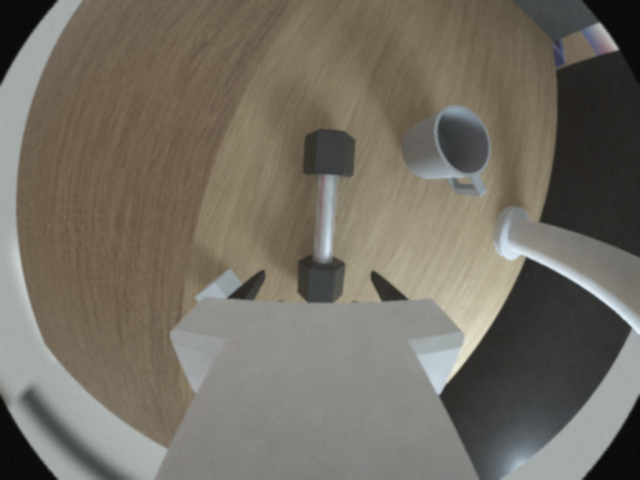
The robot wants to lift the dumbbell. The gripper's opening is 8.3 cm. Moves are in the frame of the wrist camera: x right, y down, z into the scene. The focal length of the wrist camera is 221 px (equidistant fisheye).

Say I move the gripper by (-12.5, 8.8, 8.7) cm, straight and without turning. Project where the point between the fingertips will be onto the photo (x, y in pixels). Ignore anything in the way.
(223, 327)

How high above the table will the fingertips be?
5.4 cm

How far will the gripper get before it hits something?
All the way

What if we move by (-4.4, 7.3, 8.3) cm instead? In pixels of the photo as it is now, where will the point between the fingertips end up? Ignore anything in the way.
(282, 322)

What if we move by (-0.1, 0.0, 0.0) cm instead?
(316, 275)

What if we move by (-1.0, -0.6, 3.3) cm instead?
(307, 262)

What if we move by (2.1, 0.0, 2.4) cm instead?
(342, 270)
